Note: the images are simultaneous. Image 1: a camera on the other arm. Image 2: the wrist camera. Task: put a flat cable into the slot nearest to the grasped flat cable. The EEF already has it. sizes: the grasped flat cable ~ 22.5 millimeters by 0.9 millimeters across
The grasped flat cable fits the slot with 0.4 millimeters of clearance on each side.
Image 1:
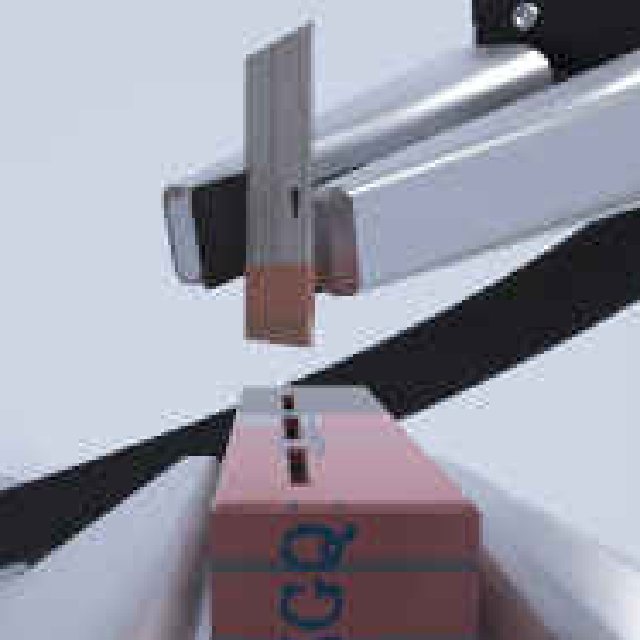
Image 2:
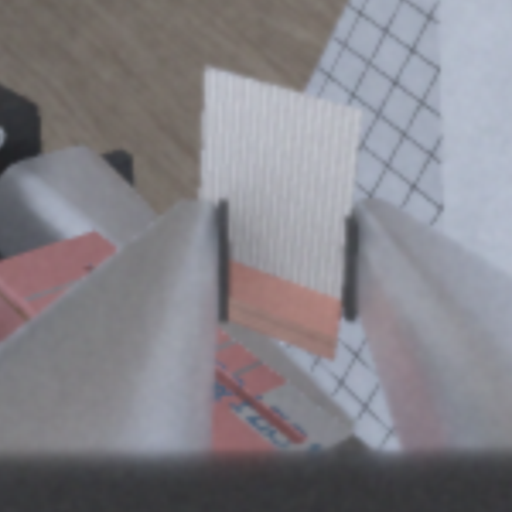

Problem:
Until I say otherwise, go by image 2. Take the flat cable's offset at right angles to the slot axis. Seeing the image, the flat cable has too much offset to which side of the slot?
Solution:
The right

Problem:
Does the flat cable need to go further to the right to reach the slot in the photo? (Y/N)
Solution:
N

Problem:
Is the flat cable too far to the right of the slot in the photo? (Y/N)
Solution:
Y

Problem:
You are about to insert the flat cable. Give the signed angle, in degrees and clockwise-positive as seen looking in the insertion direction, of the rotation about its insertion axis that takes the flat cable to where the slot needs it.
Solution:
+20°

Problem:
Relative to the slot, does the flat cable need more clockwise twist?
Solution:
Yes.

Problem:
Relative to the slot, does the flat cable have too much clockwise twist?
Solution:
No.

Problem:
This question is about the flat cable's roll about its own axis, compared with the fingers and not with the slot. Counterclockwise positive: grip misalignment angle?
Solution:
-31°

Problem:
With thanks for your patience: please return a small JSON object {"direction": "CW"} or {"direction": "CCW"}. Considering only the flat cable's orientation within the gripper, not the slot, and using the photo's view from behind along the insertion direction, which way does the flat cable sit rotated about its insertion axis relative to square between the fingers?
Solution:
{"direction": "CW"}

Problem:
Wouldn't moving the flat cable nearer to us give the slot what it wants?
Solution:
Yes
